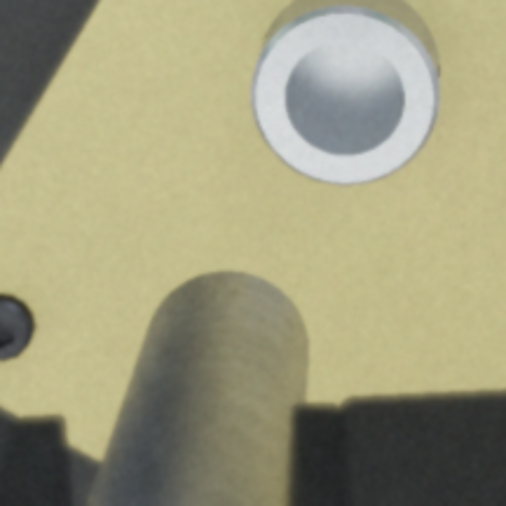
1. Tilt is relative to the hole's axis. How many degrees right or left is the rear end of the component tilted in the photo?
2° right.

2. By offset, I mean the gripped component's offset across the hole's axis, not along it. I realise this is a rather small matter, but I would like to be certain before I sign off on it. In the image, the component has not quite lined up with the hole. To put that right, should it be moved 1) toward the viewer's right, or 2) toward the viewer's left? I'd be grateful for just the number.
1

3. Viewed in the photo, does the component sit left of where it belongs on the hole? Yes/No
Yes

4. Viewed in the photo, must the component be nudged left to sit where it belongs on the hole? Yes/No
No

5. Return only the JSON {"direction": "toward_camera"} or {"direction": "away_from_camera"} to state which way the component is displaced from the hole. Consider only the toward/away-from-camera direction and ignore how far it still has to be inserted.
{"direction": "away_from_camera"}

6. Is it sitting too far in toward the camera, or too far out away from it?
Too far out away from it

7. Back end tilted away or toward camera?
toward

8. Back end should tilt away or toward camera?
away
